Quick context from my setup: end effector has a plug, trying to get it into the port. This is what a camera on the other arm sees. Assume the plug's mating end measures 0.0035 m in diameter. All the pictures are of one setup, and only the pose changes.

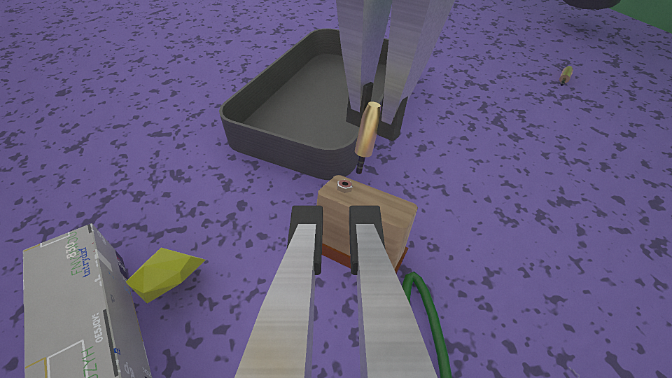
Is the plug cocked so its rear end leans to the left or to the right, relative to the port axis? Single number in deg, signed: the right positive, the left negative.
2

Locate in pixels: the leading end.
[358, 172]

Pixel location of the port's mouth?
[345, 183]

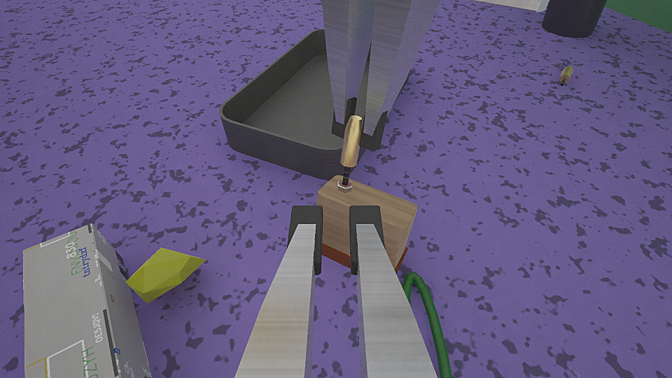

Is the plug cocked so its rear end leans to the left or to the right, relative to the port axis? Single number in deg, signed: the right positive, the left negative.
0

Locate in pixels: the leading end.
[345, 182]

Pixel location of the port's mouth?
[345, 183]

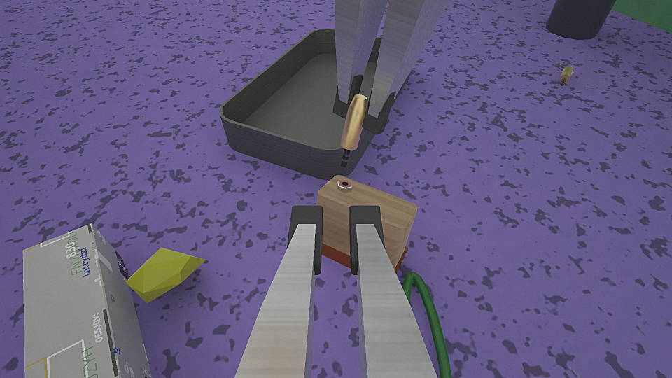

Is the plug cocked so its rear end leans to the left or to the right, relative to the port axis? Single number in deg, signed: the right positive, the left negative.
4

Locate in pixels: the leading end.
[343, 166]

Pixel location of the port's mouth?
[345, 183]

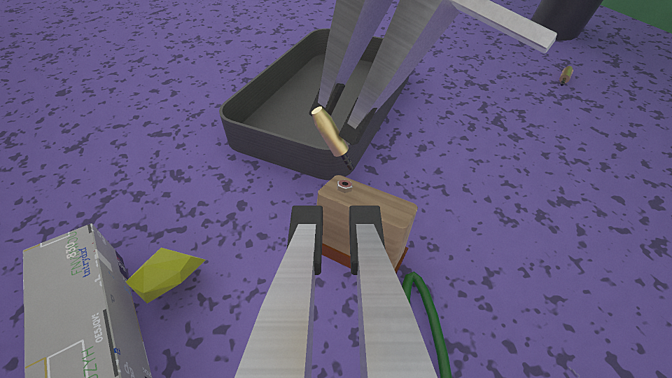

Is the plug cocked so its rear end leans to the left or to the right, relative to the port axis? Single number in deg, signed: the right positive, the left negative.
-33

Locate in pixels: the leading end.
[351, 168]

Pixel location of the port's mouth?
[345, 183]

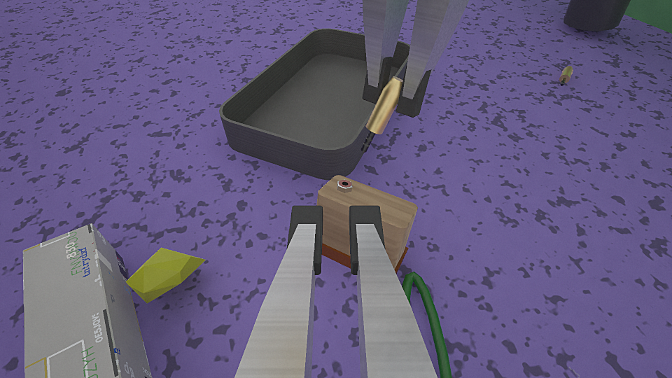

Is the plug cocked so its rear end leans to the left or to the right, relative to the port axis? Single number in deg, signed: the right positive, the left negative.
15

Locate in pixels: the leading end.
[363, 151]

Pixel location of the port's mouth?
[345, 183]

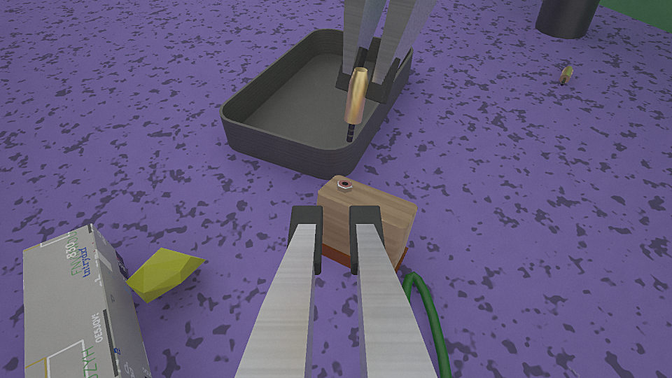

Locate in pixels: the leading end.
[349, 141]

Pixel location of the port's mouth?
[345, 183]
